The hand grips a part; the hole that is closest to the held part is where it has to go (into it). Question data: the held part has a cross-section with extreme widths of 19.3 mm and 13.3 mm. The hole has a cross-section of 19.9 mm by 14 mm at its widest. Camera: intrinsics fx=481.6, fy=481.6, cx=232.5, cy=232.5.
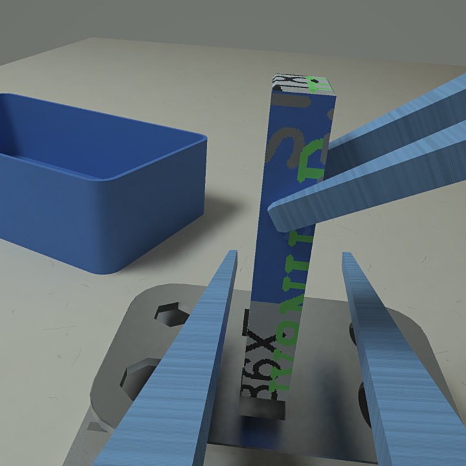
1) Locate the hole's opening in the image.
(262, 392)

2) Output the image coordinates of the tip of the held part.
(264, 376)

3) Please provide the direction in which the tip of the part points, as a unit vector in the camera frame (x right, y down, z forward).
[-0.07, 0.89, 0.45]

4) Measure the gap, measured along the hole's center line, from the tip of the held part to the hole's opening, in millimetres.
6.3 mm

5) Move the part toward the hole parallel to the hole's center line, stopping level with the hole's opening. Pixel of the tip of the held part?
(262, 392)

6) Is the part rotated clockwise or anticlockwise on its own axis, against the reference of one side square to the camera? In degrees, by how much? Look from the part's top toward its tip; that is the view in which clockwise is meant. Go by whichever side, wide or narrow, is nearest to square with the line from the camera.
anticlockwise, 4°

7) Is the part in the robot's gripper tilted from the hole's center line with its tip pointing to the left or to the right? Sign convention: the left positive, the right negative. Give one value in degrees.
0

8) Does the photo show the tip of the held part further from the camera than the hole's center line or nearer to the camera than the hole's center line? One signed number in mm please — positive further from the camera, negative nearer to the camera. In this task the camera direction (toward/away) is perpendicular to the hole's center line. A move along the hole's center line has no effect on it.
0.1

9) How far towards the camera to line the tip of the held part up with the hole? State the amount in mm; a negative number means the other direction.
0.1
